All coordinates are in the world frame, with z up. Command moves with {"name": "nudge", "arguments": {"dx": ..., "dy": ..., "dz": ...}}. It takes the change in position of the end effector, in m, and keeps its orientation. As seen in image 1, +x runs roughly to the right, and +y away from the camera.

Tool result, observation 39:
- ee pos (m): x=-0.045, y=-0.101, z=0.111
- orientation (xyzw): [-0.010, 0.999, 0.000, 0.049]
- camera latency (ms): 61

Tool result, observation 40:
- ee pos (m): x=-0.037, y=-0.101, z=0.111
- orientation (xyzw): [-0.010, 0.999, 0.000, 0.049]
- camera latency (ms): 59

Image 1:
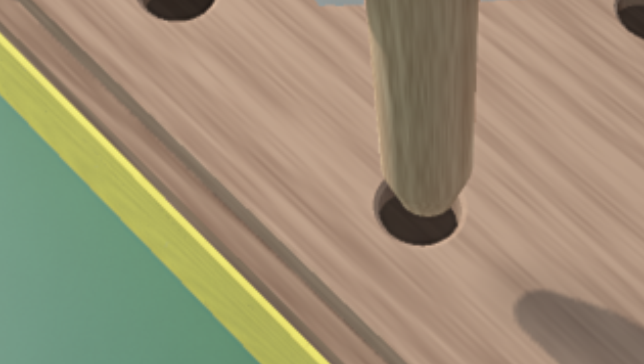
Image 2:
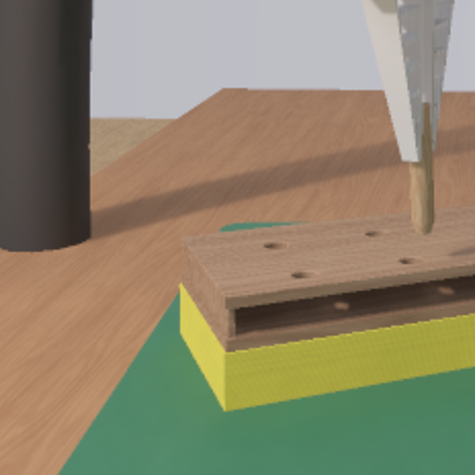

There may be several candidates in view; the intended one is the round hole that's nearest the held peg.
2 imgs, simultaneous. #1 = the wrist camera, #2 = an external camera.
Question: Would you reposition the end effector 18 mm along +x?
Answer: {"name": "nudge", "arguments": {"dx": 0.018, "dy": 0.000, "dz": 0.000}}
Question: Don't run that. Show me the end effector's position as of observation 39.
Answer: x=-0.045, y=-0.101, z=0.111
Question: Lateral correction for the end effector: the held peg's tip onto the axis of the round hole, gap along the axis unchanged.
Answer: {"name": "nudge", "arguments": {"dx": 0.000, "dy": 0.007, "dz": 0.000}}
